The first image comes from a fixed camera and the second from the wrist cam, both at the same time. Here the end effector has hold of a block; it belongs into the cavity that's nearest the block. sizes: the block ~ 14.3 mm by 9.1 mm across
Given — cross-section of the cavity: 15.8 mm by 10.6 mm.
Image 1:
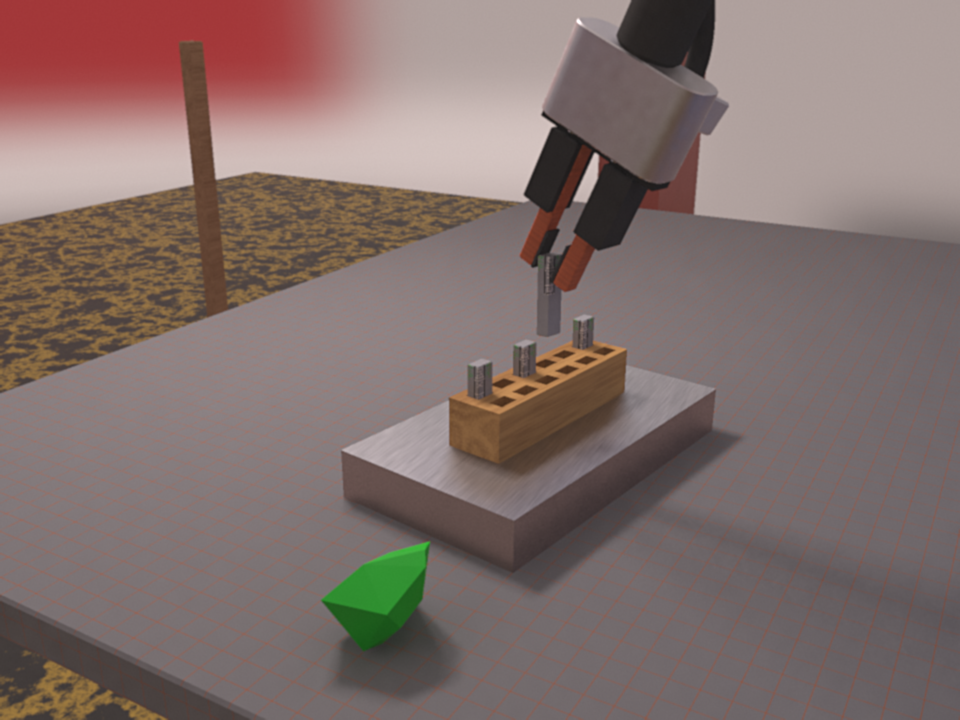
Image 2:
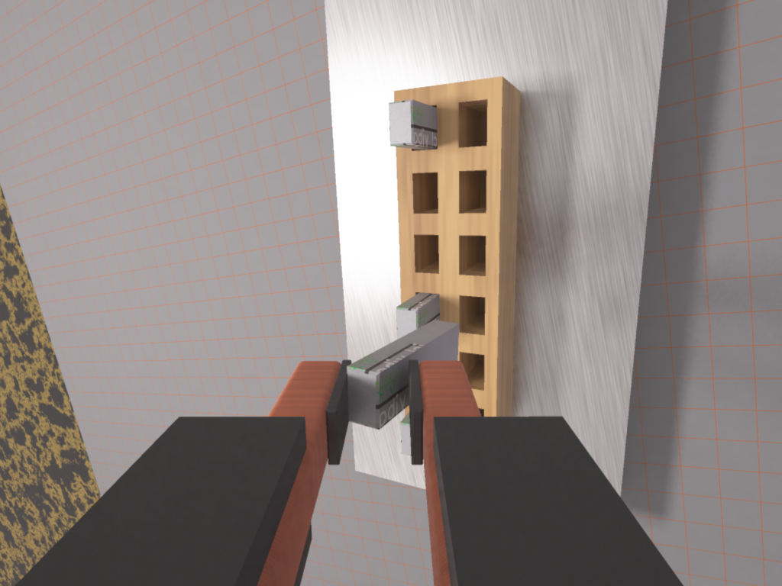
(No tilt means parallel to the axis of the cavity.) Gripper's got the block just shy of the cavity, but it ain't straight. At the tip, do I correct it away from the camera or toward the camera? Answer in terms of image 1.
Away
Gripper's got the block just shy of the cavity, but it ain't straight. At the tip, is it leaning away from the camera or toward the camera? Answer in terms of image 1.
Toward
